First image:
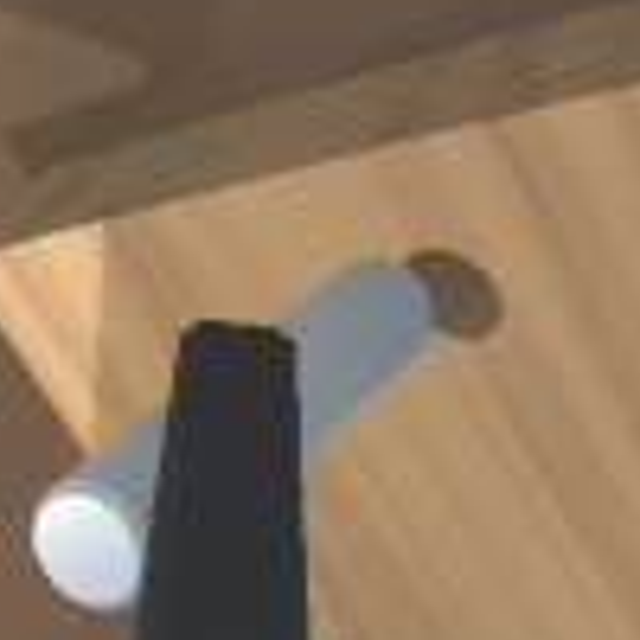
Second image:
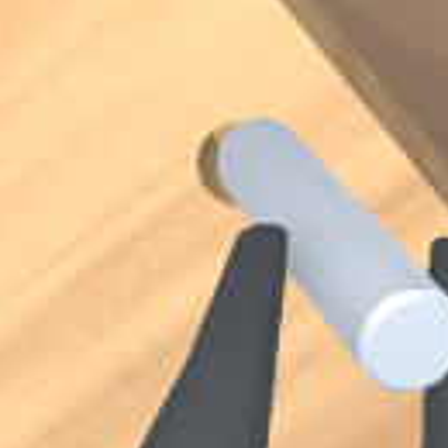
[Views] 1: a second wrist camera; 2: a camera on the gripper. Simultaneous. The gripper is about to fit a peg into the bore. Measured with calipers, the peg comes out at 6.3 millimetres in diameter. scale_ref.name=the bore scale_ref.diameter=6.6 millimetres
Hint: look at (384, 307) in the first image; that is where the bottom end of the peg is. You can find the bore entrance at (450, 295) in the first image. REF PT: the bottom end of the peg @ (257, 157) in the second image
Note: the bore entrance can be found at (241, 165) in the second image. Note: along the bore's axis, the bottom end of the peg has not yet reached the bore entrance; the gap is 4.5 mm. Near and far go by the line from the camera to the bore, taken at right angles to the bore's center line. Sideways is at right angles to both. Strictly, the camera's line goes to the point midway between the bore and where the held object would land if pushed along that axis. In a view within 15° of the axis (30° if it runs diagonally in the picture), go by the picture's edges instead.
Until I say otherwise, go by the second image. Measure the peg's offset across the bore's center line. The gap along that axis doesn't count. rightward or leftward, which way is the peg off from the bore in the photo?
rightward

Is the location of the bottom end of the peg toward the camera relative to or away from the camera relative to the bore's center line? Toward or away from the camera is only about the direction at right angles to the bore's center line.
toward

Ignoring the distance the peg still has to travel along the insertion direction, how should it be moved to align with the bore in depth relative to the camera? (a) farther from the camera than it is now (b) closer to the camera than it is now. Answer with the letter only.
a

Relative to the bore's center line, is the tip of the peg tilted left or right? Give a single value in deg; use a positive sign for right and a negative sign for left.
-19

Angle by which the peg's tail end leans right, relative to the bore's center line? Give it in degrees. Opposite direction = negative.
+19
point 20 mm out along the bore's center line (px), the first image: (274, 520)
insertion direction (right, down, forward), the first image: [0.51, -0.64, 0.58]
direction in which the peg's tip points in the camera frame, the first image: [0.45, -0.39, 0.80]
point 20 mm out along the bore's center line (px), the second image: (213, 262)
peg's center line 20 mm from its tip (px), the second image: (343, 260)
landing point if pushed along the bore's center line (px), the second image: (262, 139)
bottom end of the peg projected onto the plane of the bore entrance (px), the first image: (422, 261)

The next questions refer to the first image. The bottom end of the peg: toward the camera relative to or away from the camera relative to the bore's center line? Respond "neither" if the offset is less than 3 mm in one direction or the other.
neither
